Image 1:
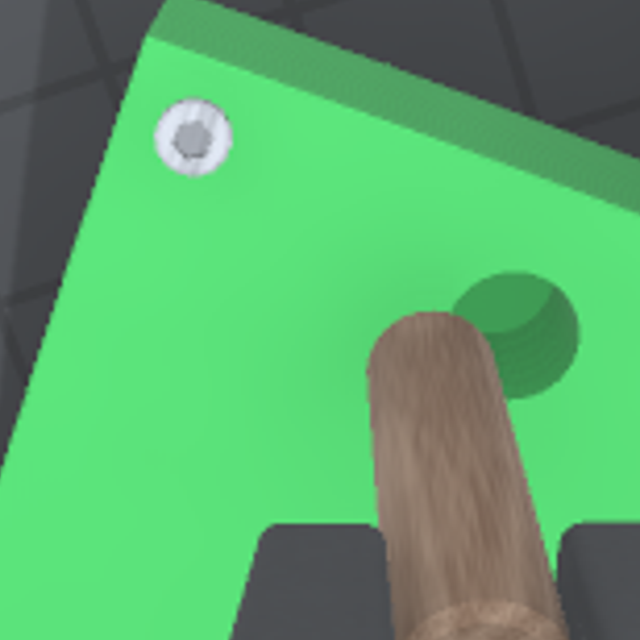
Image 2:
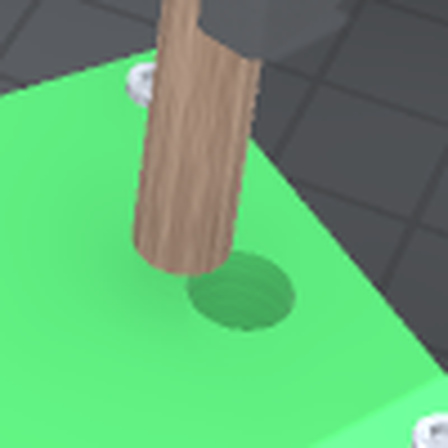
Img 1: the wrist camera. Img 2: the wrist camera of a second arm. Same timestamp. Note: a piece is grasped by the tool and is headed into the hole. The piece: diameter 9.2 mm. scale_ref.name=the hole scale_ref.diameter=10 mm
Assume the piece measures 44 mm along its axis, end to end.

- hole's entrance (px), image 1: [512, 336]
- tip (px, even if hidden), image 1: [430, 367]
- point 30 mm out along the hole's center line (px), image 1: [567, 514]
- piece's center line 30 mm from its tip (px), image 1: [462, 557]
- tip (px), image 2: [180, 246]
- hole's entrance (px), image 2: [240, 290]
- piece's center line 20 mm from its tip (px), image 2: [204, 82]
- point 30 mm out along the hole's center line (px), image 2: [281, 41]
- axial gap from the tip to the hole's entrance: 2.3 mm
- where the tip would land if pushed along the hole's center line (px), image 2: [178, 263]
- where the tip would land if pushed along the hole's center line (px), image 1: [428, 356]
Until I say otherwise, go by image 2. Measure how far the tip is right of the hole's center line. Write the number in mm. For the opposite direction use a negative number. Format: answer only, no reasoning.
-6.0
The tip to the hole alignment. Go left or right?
right
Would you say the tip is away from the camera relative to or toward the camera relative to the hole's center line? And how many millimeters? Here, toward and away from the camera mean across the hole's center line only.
away, 2.0 mm
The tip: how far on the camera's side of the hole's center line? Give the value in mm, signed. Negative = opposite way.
-2.0
